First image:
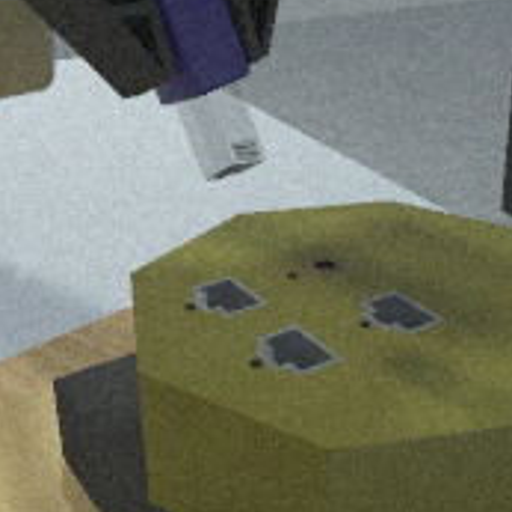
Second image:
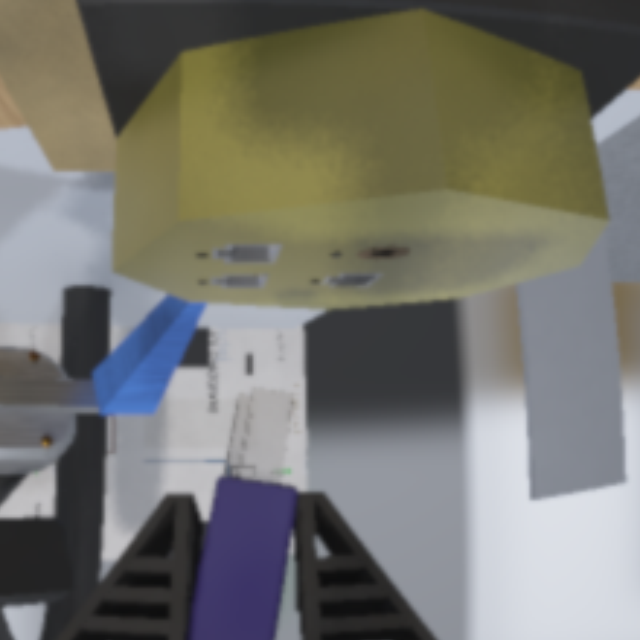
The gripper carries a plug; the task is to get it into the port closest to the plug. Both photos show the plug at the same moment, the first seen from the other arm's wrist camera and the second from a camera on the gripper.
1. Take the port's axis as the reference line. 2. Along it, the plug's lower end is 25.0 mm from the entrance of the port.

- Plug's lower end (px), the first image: (236, 169)
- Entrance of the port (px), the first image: (228, 295)
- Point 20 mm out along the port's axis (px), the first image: (224, 198)
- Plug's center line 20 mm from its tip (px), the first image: (195, 64)
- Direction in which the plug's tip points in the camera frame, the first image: [0.35, 0.91, 0.23]
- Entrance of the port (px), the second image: (251, 254)
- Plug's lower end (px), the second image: (272, 402)
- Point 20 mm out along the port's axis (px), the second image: (254, 372)
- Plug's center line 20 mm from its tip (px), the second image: (252, 521)
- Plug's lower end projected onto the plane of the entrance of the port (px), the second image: (268, 253)
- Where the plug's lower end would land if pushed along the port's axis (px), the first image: (240, 291)
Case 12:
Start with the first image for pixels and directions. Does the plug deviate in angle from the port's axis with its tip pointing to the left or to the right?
Right
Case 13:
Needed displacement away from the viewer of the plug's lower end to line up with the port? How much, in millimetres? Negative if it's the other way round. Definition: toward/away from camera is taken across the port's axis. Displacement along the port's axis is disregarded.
-2
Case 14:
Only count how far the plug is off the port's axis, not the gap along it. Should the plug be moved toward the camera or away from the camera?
toward the camera
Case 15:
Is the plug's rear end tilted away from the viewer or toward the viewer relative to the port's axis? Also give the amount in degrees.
11° away
